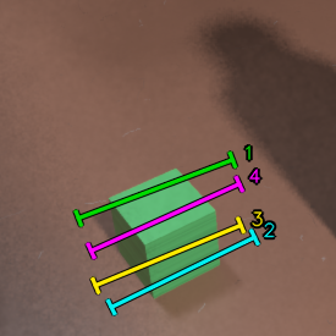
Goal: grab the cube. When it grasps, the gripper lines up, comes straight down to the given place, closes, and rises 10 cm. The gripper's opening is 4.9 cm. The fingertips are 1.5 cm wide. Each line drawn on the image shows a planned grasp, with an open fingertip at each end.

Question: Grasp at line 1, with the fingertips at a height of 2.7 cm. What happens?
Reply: The fingers miss it, and close on air.
